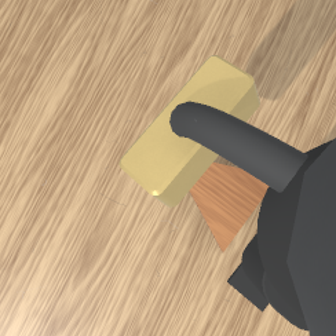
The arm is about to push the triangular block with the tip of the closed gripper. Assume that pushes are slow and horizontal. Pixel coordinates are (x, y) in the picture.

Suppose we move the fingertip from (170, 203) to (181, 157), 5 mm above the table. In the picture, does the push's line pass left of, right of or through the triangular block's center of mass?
Left of it

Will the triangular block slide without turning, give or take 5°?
No.
